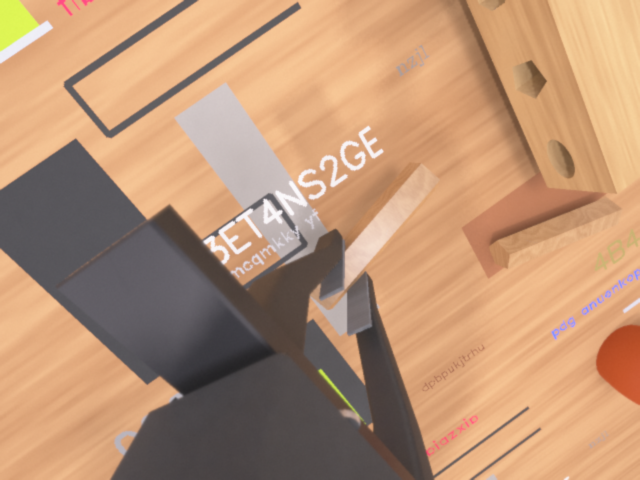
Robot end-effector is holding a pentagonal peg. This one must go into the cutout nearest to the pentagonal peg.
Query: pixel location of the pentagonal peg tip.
(425, 174)
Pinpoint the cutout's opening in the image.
(528, 79)
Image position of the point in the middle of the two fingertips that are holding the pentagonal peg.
(346, 260)
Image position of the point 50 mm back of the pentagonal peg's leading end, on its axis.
(348, 263)
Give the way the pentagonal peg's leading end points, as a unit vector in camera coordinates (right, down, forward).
[0.65, -0.76, -0.04]
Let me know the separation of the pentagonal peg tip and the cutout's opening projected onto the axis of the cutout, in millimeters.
56.4 mm
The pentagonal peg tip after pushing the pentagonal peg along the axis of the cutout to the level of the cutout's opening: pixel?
(531, 96)
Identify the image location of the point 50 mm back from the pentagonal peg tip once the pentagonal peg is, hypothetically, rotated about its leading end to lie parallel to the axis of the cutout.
(330, 243)
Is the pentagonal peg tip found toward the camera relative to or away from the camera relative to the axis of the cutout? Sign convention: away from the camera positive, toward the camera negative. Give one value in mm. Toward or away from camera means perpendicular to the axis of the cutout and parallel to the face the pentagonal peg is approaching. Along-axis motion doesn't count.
3.8
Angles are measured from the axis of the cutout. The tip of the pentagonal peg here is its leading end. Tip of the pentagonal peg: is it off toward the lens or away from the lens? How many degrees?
Toward the lens, 4°
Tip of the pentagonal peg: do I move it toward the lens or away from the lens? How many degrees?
Away from the lens, 4°
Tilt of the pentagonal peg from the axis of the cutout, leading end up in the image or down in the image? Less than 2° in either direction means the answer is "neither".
up
